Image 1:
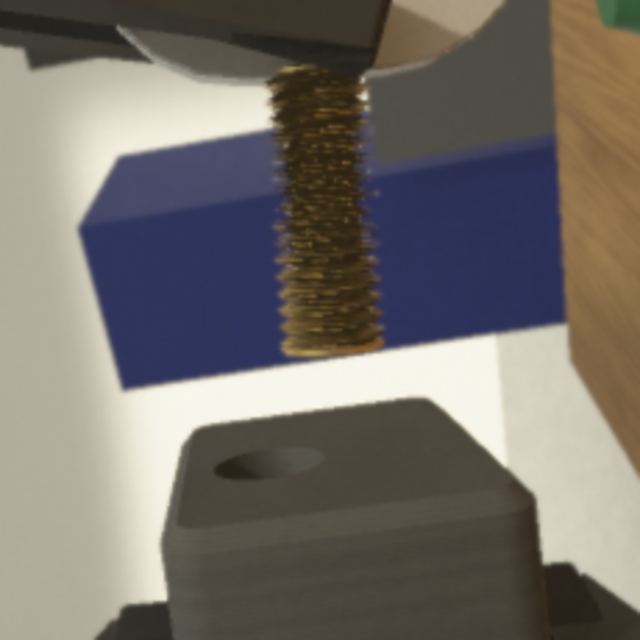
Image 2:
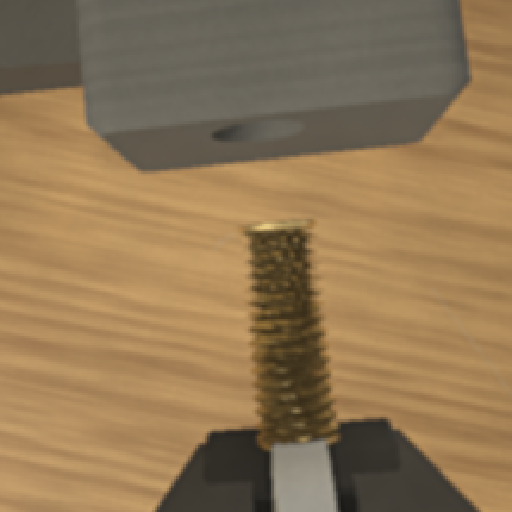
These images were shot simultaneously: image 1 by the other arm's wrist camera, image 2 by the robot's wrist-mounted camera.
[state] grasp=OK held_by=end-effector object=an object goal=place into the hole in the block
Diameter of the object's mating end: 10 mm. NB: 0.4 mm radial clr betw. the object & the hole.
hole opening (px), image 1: (269, 463)
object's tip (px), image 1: (333, 349)
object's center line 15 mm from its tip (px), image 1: (323, 189)
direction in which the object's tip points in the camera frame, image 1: [0.08, 0.99, 0.13]
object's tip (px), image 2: (276, 223)
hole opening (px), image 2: (258, 131)
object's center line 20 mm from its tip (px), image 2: (293, 391)
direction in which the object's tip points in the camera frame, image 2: [-0.09, -0.99, 0.08]
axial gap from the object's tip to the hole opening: 9.9 mm
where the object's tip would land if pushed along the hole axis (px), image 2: (268, 143)
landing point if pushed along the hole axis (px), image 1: (345, 450)
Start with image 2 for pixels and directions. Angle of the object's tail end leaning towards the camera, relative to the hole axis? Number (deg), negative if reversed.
-3
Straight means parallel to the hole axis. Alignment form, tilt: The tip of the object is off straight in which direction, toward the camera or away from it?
The tip is off straight by 3° toward the camera.
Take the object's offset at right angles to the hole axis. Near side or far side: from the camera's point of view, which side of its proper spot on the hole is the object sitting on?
Far side
